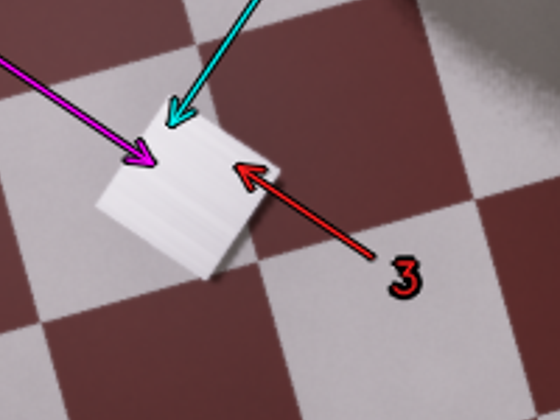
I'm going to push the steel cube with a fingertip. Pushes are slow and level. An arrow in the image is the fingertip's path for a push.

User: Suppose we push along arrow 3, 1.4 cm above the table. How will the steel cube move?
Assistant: It slides, and turns counterclockwise by about 30° (seen from above).
